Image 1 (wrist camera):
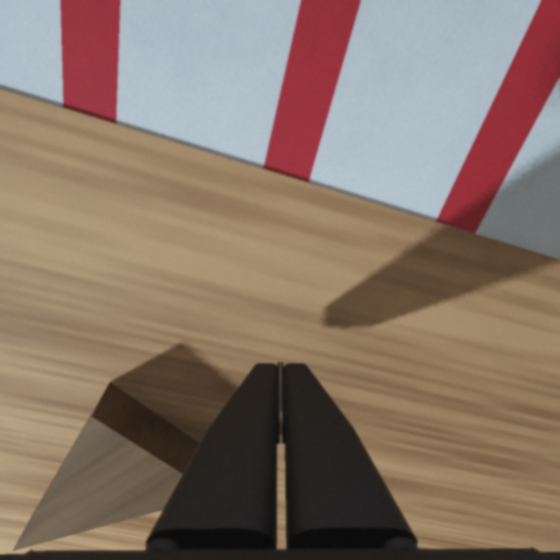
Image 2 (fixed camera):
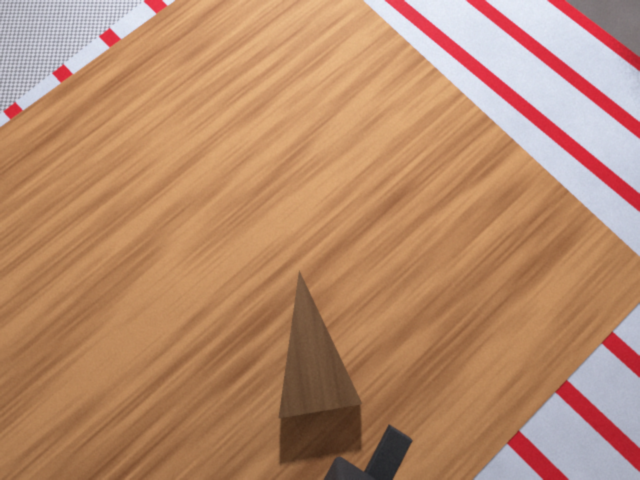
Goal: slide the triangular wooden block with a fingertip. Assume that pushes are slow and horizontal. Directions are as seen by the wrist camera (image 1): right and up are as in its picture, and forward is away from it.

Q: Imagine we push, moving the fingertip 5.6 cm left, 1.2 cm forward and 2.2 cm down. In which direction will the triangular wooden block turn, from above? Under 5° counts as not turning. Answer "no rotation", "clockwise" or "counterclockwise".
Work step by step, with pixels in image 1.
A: The push goes from (280, 371) to (106, 430).
In image 1, it goes mostly left.
The center of mass is at (110, 475). Projected to the push's height, it's at (107, 482).
The push's line passes above the center of mass.
Pushing left, above the center of mass, turns it counterclockwise.
Answer: counterclockwise

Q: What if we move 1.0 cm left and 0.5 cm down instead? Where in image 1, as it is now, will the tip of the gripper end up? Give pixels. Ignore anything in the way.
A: (244, 388)

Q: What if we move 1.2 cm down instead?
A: (280, 411)

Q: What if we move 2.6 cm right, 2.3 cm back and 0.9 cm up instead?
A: (396, 357)

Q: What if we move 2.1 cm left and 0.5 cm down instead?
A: (209, 388)

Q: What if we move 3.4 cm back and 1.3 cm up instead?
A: (280, 349)
